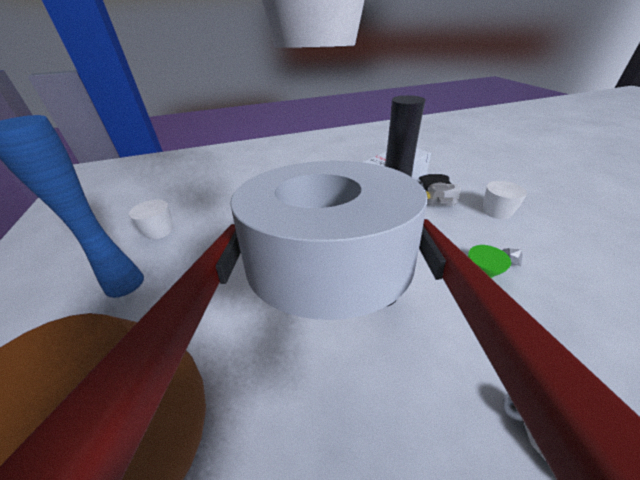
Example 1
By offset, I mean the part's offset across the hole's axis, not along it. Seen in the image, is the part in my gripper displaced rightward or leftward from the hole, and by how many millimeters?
Rightward, 0.9 mm
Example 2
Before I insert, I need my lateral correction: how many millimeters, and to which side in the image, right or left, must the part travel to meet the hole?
0.9 mm, left
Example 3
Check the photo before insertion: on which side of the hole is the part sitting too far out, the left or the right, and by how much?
The right, 0.9 mm
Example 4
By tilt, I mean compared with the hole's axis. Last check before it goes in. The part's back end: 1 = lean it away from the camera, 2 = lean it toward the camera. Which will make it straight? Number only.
1
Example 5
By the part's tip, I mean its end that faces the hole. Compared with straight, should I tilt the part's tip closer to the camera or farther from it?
Closer to the camera.
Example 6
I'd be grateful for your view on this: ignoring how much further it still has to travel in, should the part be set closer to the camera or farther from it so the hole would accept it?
closer
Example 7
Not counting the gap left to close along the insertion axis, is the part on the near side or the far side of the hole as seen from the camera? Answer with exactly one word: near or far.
far
